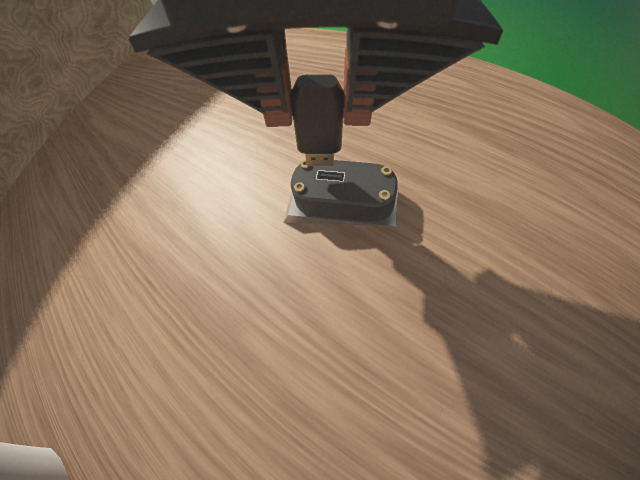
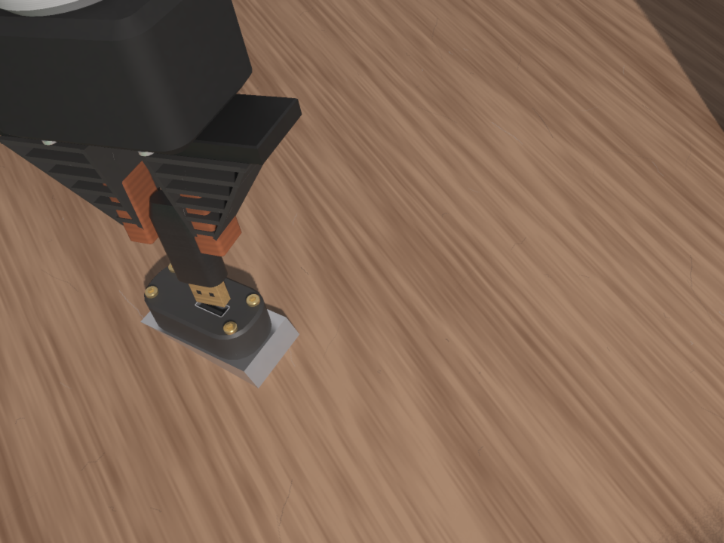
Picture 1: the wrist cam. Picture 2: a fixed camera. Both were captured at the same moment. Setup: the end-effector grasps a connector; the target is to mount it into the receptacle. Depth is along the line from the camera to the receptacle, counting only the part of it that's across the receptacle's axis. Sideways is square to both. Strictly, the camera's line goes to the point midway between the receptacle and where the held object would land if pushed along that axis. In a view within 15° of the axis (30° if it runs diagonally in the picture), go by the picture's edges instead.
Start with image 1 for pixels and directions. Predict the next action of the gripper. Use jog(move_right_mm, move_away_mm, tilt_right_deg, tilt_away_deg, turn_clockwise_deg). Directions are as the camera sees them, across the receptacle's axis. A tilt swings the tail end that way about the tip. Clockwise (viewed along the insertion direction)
jog(3.8, -2.6, -4, 5, 9)
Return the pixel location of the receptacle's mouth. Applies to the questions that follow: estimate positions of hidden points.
[330, 175]
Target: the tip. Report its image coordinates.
[320, 162]
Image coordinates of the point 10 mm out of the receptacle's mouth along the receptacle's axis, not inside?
[328, 161]
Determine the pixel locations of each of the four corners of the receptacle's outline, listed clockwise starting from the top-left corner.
[318, 170], [344, 172], [343, 181], [316, 178]
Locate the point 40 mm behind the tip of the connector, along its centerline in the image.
[317, 94]
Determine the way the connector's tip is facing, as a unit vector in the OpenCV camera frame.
[0.02, 0.38, 0.93]
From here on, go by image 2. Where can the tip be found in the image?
[213, 300]
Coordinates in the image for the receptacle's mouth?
[212, 306]
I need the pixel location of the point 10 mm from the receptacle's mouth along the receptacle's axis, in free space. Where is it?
[204, 288]
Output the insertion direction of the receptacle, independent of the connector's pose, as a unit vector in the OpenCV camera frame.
[0.14, 0.65, 0.75]
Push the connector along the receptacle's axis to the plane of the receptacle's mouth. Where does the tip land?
[219, 313]
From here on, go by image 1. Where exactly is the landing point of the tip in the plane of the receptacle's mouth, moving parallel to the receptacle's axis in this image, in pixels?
[321, 172]
